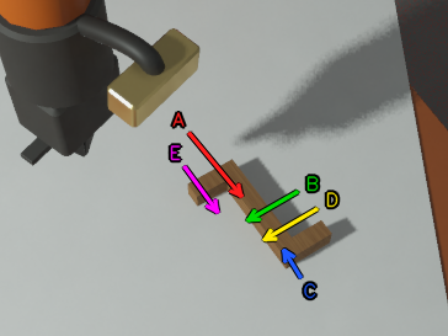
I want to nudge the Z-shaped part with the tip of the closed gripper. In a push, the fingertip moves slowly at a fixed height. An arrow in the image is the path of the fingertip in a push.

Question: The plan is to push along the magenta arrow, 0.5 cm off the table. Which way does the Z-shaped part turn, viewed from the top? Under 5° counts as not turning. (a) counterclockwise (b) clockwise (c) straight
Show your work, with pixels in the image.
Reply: The push goes from (185, 167) to (217, 211).
In the image, it goes mostly down.
The center of mass is at (258, 213).
The push's line passes left of the center of mass.
Pushing down, left of the center of mass, turns it counterclockwise.
Answer: a
